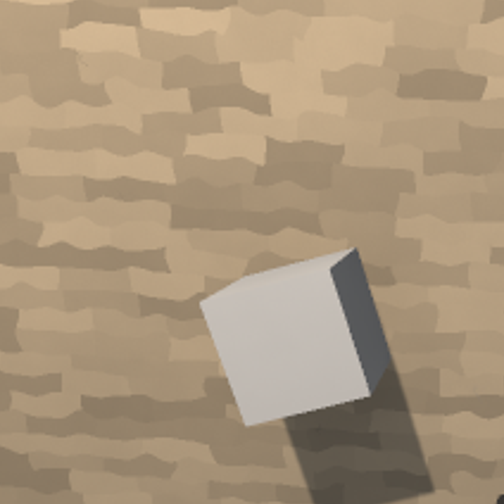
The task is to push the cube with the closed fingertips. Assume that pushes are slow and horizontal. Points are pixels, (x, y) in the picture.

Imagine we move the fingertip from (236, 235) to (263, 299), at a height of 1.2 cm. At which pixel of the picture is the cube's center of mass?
(303, 332)

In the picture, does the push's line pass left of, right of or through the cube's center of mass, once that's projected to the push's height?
Left of it

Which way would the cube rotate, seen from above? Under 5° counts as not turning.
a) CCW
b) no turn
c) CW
a
